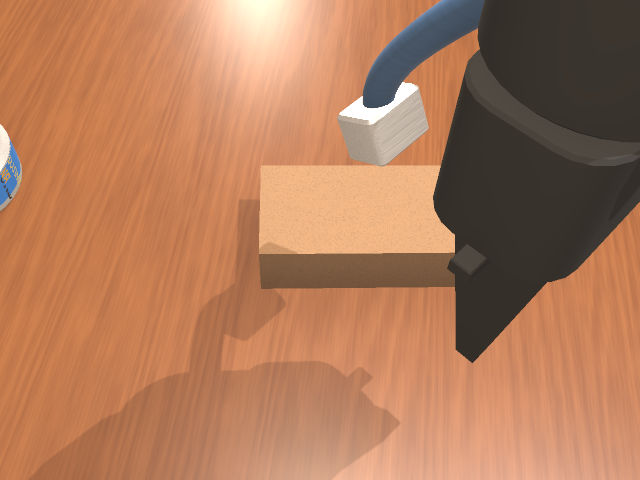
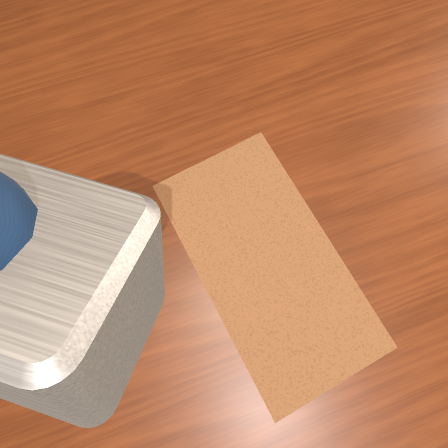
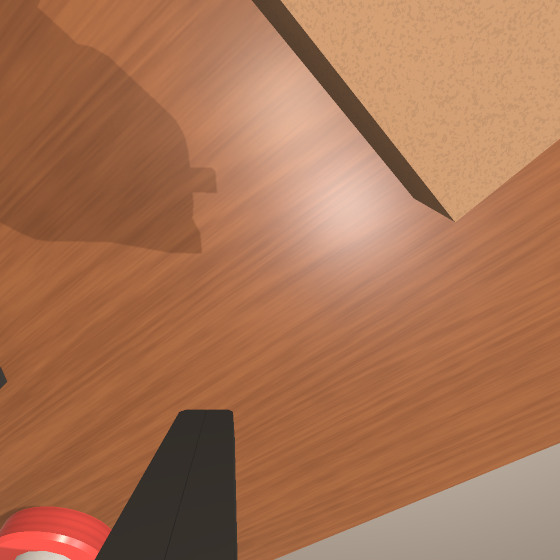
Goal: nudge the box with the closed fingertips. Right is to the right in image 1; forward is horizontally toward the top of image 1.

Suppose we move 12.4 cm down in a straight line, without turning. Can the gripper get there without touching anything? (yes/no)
no
